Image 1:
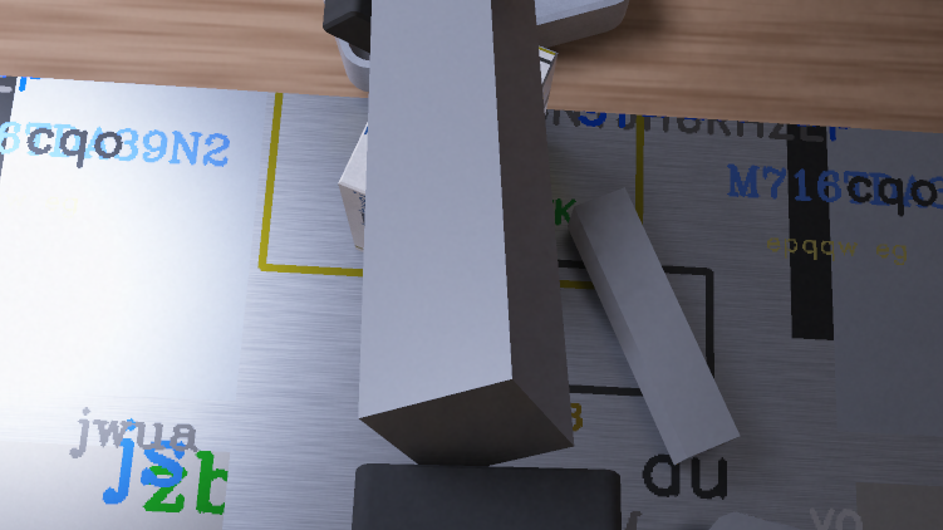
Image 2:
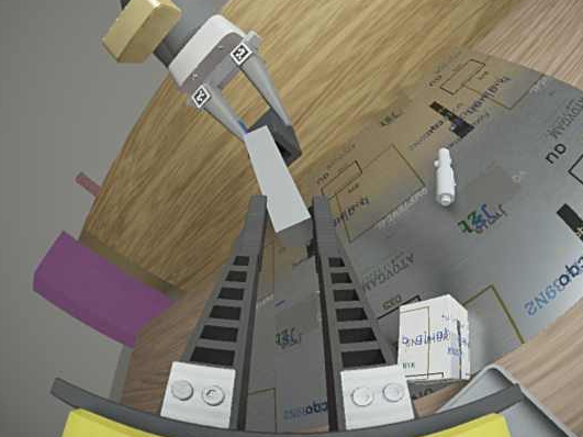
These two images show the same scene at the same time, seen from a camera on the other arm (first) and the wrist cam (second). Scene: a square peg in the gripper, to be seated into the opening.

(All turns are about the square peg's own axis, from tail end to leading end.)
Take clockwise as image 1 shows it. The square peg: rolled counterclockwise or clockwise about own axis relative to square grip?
Clockwise

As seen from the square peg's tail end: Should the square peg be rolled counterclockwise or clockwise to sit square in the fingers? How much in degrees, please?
Clockwise, 17.6 degrees
